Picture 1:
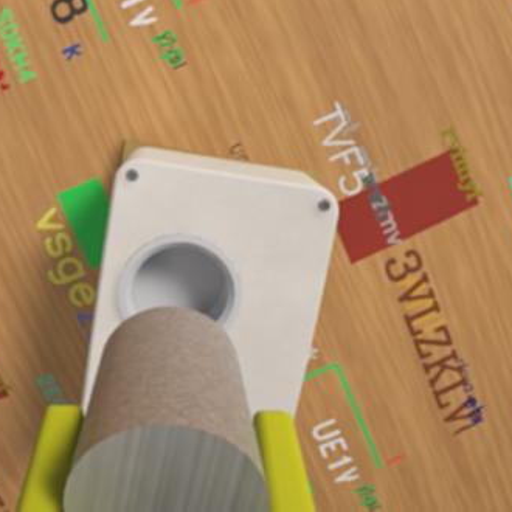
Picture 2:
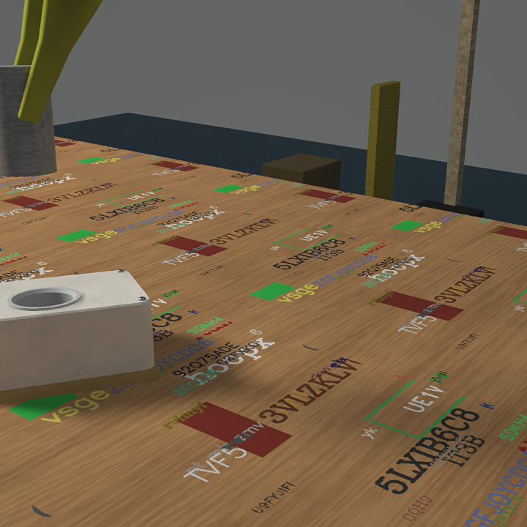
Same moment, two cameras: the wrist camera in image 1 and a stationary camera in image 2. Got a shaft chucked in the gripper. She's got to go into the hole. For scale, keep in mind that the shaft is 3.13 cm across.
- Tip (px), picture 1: [169, 370]
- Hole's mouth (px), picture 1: [179, 294]
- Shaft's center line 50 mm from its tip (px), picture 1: [166, 493]
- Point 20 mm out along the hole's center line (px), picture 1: [180, 315]
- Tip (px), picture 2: [26, 172]
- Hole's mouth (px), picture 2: [44, 297]
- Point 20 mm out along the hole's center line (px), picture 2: [41, 262]
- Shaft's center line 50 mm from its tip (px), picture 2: [18, 75]
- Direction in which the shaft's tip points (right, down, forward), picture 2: [0.01, 0.97, 0.26]
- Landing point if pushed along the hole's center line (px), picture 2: [37, 299]
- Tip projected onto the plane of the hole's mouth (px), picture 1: [171, 282]
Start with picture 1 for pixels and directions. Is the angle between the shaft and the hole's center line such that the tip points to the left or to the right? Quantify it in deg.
0°
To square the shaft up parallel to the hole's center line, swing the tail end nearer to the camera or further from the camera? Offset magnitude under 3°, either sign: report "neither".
neither
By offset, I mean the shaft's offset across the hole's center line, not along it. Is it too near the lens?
Yes
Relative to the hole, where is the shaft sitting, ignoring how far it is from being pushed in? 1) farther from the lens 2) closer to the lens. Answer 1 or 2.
2
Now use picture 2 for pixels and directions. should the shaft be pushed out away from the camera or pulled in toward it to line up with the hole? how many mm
pushed out away from the camera, 3.6 mm
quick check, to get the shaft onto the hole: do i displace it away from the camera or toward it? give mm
away from the camera, 3.6 mm
